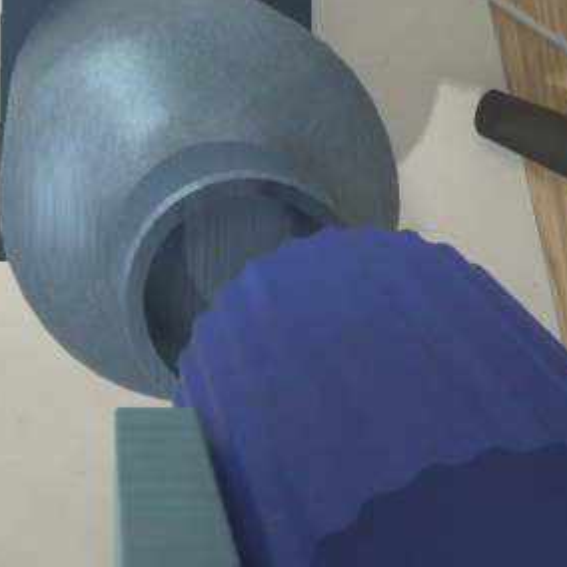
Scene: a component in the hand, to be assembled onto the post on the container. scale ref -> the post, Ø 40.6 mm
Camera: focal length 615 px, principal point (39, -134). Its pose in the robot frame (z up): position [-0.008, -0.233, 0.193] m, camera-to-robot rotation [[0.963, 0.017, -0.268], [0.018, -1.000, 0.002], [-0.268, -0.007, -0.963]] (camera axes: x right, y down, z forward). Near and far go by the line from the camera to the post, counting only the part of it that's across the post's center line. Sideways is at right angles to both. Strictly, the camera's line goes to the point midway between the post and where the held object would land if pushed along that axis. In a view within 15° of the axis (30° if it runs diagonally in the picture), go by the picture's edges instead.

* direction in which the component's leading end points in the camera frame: [-0.01, -0.06, 1.00]
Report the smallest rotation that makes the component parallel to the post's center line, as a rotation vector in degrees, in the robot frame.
[-3, 0, 1]
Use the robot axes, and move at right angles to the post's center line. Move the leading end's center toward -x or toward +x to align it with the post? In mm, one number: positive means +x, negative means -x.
-6
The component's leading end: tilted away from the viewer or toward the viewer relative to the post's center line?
toward
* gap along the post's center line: 21 mm
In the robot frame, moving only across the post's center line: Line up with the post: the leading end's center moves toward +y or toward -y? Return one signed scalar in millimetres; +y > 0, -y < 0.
-2
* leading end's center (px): (356, 402)
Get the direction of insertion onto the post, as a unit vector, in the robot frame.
[-0.27, 0.00, -0.96]
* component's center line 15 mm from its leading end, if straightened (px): (435, 534)
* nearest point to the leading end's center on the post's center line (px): (307, 422)
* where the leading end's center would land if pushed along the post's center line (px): (286, 286)
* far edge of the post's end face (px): (307, 409)
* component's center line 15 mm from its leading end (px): (435, 543)
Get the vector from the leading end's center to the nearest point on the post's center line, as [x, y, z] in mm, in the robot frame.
[-5.8, -2.5, 1.6]
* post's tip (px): (248, 301)
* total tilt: 3°
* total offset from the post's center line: 7 mm
